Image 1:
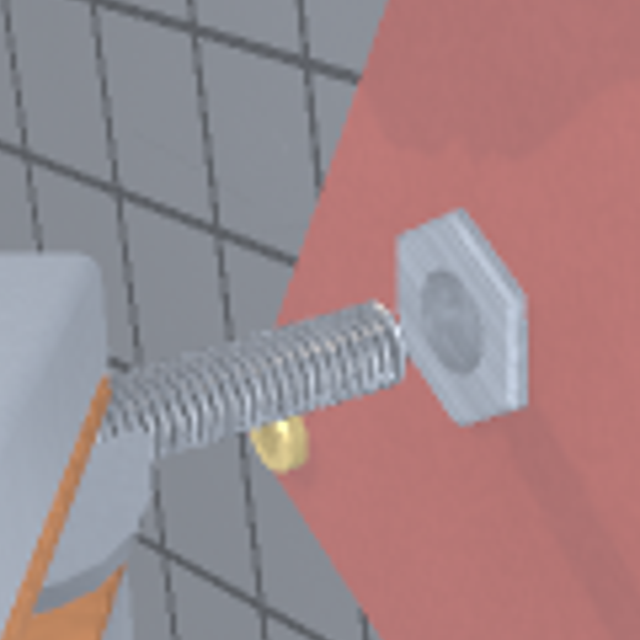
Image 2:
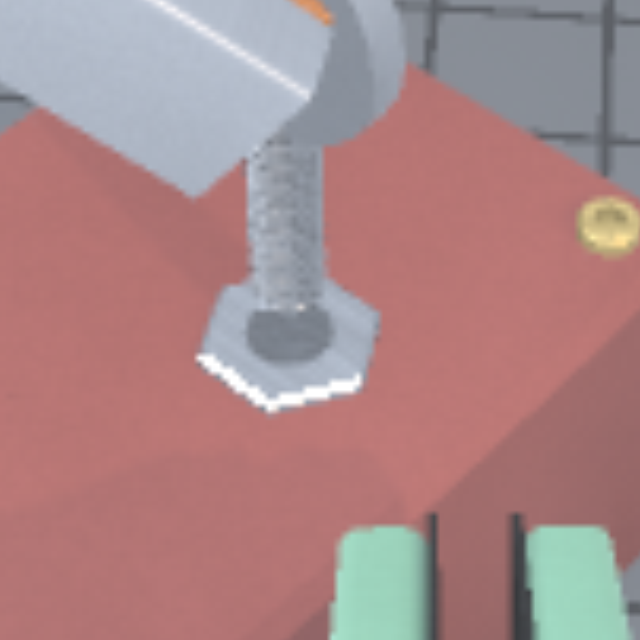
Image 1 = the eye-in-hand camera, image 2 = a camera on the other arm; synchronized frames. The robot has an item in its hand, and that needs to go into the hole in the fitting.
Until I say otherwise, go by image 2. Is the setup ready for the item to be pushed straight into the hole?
Yes. It's lined up and straight, so slide it straight in.
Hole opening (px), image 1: (451, 322)
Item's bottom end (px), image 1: (383, 343)
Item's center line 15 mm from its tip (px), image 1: (140, 416)
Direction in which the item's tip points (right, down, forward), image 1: [0.78, -0.27, 0.57]
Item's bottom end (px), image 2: (288, 287)
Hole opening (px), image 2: (289, 331)
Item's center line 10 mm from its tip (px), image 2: (284, 180)
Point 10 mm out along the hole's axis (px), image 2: (286, 229)
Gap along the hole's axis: 4.5 mm
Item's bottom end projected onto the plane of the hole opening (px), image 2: (289, 331)
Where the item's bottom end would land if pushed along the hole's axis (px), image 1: (451, 322)

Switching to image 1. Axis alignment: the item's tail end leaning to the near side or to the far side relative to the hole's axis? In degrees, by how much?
0°
